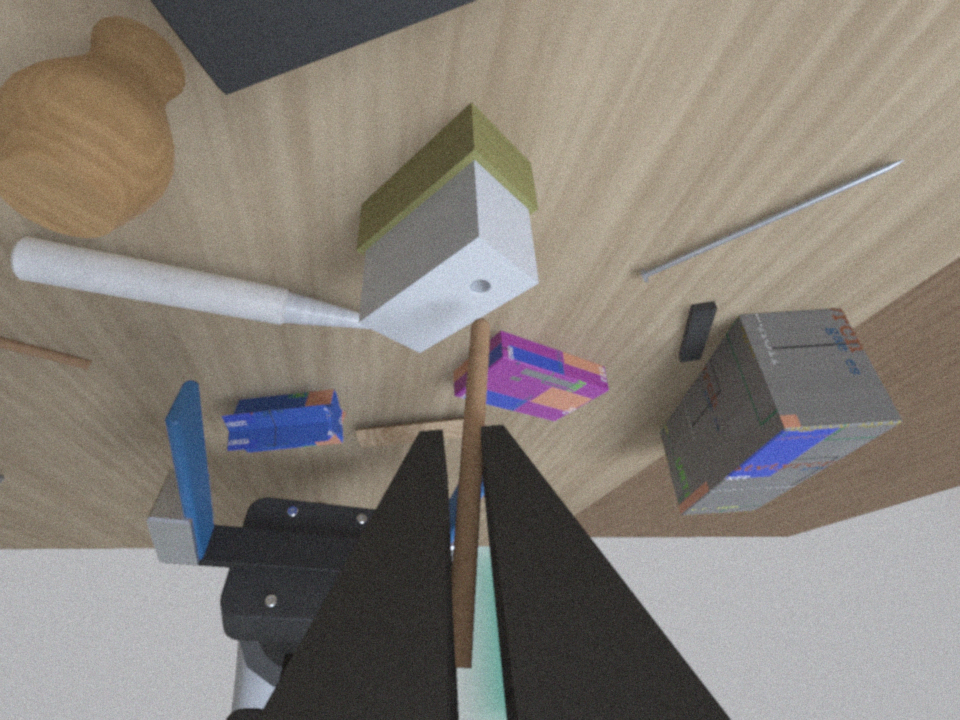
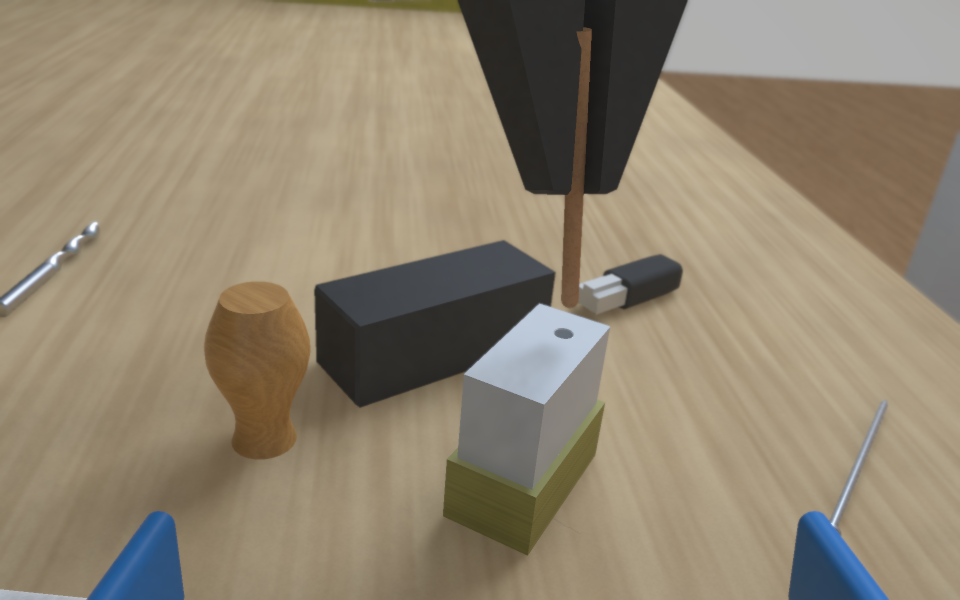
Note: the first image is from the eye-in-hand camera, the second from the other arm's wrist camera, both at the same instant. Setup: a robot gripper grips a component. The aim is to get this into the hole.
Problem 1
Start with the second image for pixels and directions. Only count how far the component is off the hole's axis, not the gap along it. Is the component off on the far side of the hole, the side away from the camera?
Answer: No
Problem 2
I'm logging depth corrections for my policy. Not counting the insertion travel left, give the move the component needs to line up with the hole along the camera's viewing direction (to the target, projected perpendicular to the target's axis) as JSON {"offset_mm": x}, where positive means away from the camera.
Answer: {"offset_mm": 1}
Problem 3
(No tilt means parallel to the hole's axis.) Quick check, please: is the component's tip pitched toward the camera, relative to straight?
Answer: No
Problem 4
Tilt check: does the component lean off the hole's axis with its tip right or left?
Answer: Right
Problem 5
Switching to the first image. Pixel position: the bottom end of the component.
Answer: (481, 320)
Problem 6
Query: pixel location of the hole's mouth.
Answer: (479, 287)
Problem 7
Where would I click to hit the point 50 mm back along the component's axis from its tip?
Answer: (464, 568)
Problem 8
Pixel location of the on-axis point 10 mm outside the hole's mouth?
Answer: (482, 323)
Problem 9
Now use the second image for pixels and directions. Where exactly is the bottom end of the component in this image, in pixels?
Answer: (569, 306)
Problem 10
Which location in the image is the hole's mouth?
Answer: (563, 333)
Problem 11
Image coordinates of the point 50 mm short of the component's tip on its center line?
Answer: (578, 98)
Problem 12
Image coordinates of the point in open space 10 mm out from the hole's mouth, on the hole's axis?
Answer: (568, 297)
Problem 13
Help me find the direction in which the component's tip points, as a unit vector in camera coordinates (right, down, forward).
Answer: [0.02, 0.86, 0.51]
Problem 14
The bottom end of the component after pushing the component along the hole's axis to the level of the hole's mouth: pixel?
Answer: (565, 336)
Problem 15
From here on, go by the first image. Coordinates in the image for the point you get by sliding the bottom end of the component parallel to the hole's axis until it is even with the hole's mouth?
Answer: (479, 290)
